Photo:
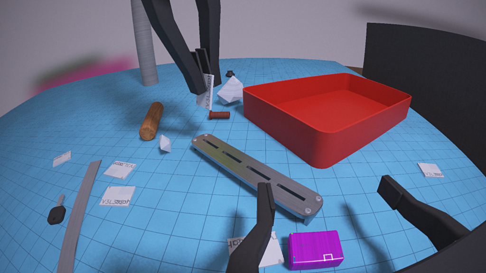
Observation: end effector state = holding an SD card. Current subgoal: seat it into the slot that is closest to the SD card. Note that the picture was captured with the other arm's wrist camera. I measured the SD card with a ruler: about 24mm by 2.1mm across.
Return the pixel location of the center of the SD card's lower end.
(203, 106)
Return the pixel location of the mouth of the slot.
(210, 143)
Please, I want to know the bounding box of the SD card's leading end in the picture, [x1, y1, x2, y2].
[196, 104, 211, 110]
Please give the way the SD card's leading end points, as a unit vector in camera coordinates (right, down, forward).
[-0.11, 0.92, 0.38]
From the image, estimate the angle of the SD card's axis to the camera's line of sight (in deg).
75
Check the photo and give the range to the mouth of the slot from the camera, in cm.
20.4 cm
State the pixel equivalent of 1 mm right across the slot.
1.0
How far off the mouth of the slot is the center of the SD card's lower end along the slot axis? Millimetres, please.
37 mm
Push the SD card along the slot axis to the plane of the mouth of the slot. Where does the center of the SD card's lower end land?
(207, 139)
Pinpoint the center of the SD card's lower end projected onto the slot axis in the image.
(205, 109)
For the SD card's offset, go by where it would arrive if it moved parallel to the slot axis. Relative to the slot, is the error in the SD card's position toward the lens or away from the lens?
Away from the lens
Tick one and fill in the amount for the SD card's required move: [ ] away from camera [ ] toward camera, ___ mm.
Toward camera, 8 mm
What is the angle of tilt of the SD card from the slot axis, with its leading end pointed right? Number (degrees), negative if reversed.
-10
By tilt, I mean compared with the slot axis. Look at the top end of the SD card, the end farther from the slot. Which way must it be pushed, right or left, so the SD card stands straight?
Left
